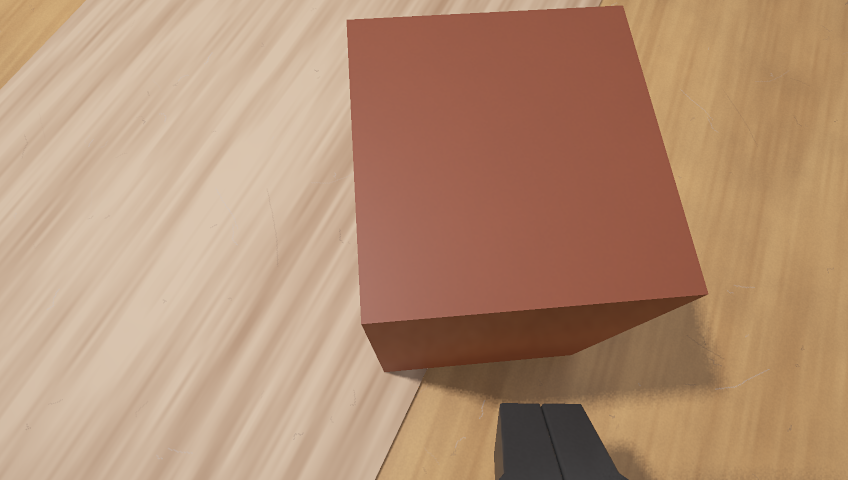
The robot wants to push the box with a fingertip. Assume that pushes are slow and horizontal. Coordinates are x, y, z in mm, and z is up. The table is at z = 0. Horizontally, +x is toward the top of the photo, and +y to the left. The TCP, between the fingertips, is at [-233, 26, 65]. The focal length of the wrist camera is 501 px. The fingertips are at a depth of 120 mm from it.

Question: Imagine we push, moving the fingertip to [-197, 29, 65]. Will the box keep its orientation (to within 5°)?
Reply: Yes.

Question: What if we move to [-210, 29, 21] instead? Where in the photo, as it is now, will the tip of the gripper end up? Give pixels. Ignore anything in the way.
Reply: [491, 356]

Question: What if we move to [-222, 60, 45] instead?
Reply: [396, 387]

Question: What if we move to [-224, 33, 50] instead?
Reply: [496, 393]
